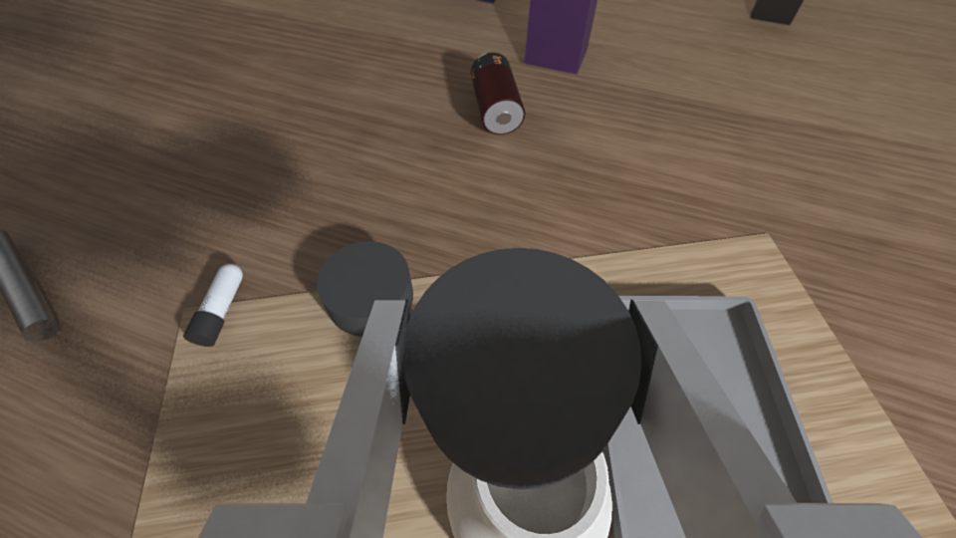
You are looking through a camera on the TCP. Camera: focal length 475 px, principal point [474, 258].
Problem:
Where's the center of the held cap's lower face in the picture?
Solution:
[518, 379]

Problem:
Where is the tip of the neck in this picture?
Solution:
[540, 470]

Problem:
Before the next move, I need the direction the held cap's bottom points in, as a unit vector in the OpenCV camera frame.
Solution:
[0.07, 0.58, 0.82]

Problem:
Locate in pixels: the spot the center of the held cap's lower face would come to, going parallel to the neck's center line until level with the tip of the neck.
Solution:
[505, 444]

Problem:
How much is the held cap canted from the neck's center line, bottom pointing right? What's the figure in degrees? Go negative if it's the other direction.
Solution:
4

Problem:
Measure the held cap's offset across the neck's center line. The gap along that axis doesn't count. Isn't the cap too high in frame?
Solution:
Yes

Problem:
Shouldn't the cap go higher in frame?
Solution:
No
